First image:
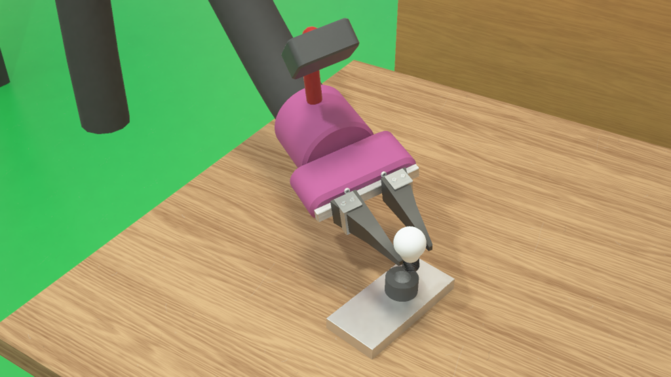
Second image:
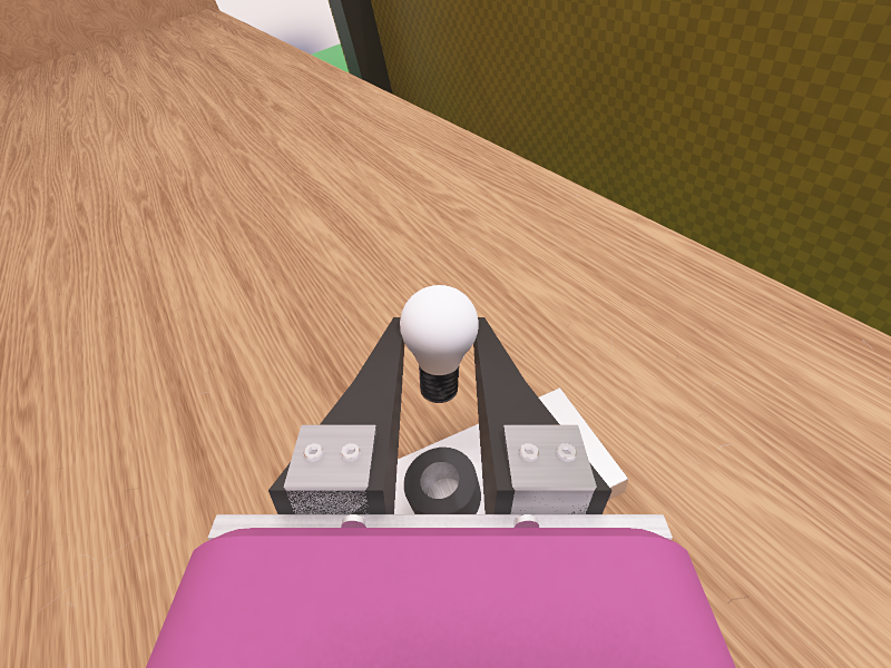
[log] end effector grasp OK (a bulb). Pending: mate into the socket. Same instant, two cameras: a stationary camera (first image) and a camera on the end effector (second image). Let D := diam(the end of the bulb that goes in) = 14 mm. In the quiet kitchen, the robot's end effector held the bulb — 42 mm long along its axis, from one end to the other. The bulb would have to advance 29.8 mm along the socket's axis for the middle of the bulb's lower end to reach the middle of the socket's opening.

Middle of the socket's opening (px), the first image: [402, 276]
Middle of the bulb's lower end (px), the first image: [410, 266]
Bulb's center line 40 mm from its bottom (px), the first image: [409, 234]
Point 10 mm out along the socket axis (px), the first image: [402, 268]
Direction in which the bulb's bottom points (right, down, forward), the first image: [0.10, 0.67, 0.73]
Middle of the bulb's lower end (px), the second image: [439, 389]
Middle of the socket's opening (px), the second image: [439, 479]
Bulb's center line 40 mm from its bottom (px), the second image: [439, 297]
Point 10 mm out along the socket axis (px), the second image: [434, 467]
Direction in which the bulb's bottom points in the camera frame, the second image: [0.00, 0.77, 0.64]
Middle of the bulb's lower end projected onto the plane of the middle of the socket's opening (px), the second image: [451, 433]
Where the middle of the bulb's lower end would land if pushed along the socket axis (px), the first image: [408, 293]
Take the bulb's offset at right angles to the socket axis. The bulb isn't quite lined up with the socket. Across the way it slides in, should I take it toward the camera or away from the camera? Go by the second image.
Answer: toward
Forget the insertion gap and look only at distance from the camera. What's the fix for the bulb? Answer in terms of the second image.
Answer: Move it toward the camera.
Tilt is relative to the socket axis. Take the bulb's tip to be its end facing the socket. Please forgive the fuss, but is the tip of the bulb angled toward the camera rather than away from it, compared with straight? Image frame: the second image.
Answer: Yes
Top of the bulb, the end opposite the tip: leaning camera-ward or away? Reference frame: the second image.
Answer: Away
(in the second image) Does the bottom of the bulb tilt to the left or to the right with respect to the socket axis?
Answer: Left
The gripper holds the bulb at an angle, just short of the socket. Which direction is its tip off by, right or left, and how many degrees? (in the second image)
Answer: Left, 12 degrees
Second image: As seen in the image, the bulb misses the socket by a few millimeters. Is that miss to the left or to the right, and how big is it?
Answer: To the right, 10 mm
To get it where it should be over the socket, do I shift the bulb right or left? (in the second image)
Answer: left
